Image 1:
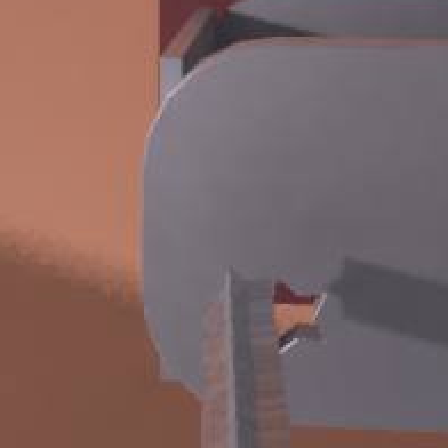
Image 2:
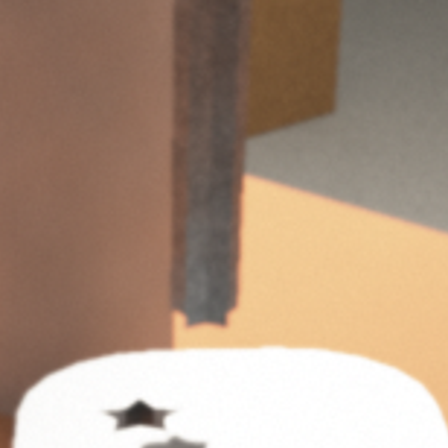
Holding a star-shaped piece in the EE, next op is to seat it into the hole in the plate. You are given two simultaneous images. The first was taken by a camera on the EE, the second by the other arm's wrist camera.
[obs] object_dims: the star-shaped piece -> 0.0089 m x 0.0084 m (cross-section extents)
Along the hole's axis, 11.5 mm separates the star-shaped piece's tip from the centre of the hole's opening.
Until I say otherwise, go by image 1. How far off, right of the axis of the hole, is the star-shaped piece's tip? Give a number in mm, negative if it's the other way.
-6.9
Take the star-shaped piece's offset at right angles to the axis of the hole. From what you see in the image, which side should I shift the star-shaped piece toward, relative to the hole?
The right
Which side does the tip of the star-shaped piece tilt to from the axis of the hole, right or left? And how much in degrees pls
8° left
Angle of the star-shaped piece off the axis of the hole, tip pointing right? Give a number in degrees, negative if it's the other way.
-8
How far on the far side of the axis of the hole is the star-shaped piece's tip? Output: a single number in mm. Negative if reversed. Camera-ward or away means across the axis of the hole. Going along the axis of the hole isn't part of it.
-7.7
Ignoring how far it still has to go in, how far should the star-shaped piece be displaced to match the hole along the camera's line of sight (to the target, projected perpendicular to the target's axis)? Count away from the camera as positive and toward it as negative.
+7.7 mm
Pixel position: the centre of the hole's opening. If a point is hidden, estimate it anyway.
(290, 317)
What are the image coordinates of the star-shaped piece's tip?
(240, 299)
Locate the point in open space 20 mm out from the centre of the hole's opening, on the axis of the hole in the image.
(281, 405)
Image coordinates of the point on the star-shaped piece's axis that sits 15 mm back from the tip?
(244, 368)
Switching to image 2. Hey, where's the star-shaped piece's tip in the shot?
(205, 313)
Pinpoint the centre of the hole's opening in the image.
(140, 416)
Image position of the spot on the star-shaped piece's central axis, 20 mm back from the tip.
(209, 167)
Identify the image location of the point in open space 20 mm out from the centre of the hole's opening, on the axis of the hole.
(140, 268)
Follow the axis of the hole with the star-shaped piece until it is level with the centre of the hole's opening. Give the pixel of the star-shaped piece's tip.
(203, 396)
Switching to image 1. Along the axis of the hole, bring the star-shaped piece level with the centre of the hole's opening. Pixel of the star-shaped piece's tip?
(248, 257)
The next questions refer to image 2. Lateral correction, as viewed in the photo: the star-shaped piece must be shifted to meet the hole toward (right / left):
Left
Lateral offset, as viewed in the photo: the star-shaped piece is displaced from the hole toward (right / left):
Right
